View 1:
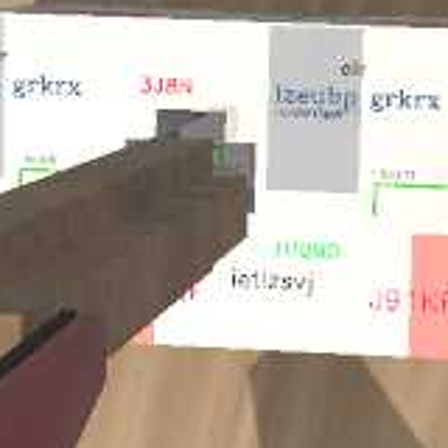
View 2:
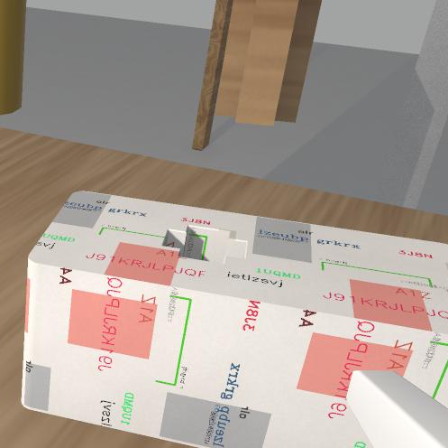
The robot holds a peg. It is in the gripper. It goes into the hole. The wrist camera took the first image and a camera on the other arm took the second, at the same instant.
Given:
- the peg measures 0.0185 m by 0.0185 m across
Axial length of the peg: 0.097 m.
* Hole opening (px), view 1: (190, 175)
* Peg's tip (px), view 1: (182, 204)
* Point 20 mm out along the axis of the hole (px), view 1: (163, 193)
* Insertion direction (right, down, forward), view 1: [0.08, -0.13, 0.99]
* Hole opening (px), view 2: (205, 243)
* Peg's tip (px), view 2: (255, 114)
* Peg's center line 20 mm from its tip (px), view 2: (271, 25)
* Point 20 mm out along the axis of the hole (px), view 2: (218, 171)
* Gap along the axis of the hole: 34.8 mm
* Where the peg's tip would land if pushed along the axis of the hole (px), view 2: (228, 245)
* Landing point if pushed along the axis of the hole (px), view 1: (226, 172)
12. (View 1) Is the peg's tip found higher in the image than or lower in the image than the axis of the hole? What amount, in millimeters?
Higher, 0.6 mm
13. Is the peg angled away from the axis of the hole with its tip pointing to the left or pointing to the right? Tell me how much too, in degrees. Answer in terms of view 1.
Right, 1.0°
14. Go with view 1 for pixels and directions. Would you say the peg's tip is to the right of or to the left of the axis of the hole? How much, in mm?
Right, 6.0 mm
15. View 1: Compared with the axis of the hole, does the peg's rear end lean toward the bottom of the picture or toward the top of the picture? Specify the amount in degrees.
Up, 1.0°
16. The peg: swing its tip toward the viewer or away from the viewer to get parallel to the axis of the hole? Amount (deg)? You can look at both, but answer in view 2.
Away, 1.0°
